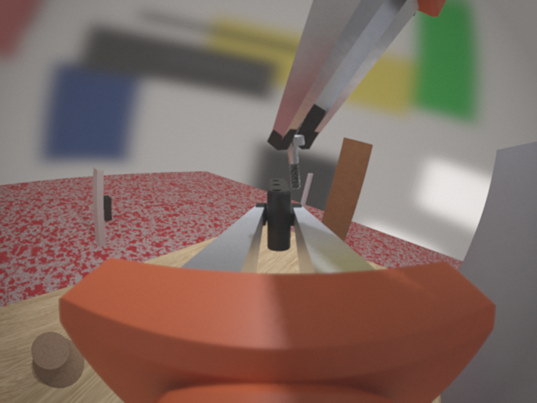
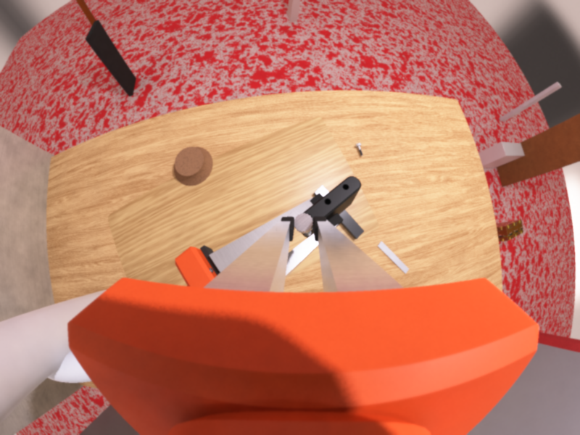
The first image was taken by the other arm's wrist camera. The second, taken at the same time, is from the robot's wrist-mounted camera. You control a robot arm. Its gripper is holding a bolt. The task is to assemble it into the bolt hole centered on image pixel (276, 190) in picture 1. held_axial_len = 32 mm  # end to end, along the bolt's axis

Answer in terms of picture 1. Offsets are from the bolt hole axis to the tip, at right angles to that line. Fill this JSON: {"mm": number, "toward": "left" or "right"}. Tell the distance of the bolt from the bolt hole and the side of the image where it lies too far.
{"mm": 12.0, "toward": "right"}
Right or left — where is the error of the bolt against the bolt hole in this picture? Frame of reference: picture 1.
Right
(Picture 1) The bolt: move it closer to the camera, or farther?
Farther
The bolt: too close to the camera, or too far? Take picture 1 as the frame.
Too close
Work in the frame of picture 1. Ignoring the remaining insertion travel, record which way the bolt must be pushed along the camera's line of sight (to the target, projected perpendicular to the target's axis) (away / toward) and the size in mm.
Away, 9.7 mm
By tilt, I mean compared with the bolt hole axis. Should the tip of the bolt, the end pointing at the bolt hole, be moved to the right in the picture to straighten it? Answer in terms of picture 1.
No
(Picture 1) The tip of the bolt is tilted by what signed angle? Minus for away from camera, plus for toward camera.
-7°
